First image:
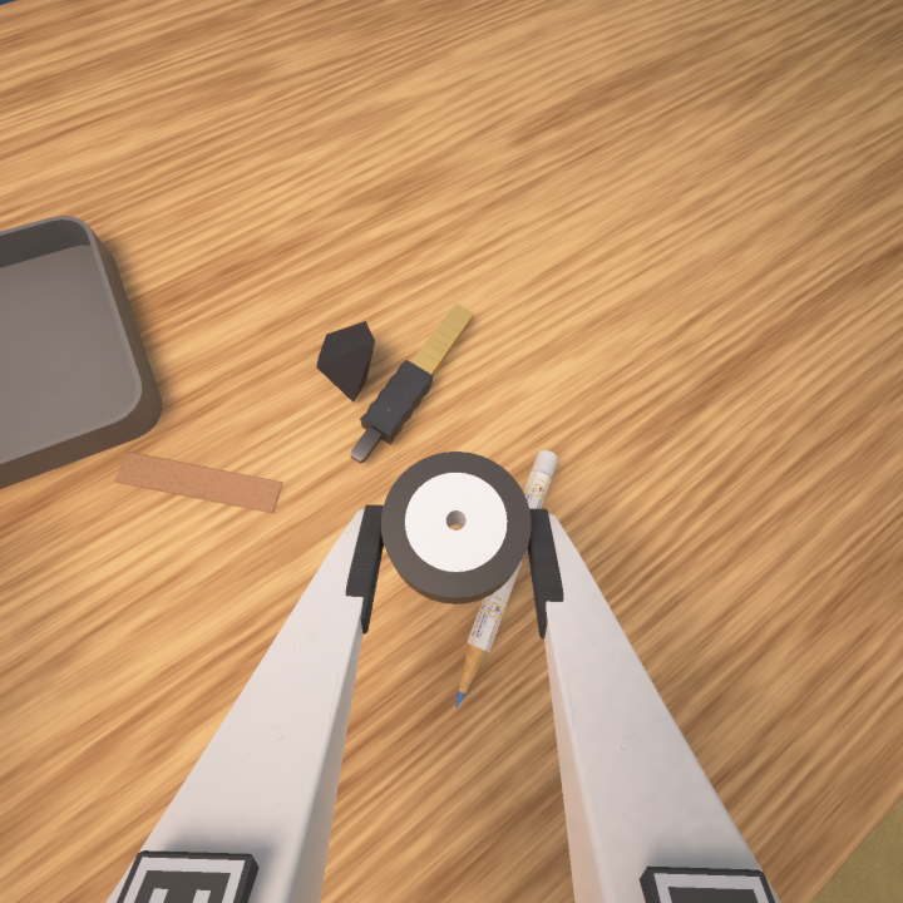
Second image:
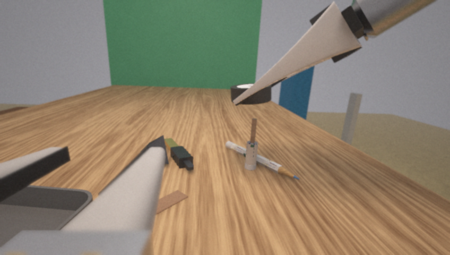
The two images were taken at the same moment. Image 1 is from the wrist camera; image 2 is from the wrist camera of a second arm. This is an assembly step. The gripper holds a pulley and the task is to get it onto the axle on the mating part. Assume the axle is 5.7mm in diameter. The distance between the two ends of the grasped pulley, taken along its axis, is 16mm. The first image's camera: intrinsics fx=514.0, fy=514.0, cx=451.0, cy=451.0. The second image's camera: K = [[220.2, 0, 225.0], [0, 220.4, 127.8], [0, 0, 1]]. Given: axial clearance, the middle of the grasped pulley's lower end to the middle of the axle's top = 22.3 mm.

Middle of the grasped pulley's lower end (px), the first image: (455, 533)
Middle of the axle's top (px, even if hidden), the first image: (480, 549)
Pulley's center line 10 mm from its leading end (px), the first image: (455, 525)
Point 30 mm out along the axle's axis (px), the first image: (492, 535)
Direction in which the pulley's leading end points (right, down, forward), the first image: [0.00, 0.39, 0.92]
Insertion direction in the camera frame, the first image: [-0.08, 0.32, 0.95]
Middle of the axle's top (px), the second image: (254, 118)
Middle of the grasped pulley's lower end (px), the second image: (251, 100)
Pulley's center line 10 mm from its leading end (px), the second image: (250, 91)
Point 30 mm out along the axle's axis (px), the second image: (256, 92)
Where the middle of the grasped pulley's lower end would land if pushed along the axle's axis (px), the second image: (249, 120)
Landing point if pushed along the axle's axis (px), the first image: (450, 544)

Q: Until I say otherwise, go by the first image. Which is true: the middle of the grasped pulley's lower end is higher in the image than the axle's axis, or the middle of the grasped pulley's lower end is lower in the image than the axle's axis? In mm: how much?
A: 1.7 mm higher

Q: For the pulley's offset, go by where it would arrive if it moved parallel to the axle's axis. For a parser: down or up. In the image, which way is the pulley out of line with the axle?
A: up

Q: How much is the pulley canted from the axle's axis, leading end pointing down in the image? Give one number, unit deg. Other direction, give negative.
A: 5

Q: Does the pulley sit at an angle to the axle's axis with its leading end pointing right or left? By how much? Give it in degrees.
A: 4 degrees right
